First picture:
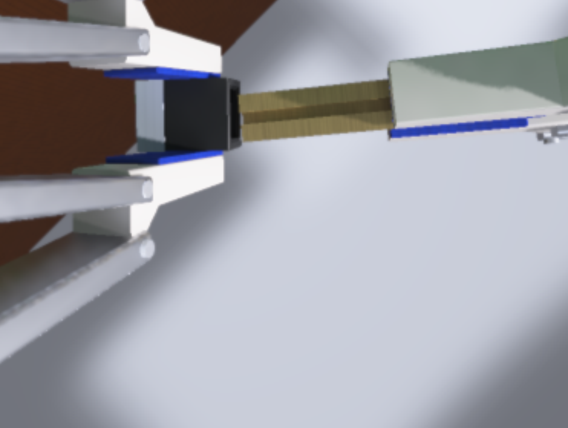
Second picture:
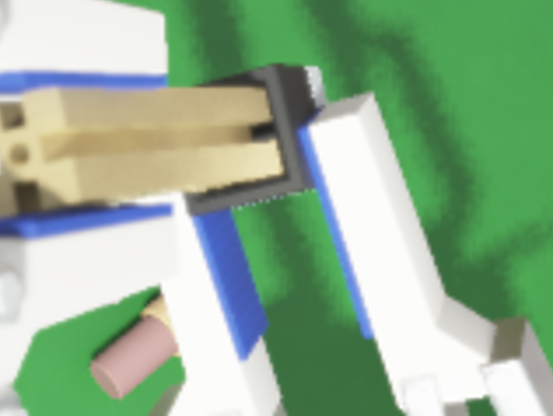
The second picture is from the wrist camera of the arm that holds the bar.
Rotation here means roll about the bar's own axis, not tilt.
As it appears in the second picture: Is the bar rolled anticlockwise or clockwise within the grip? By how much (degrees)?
8° anticlockwise
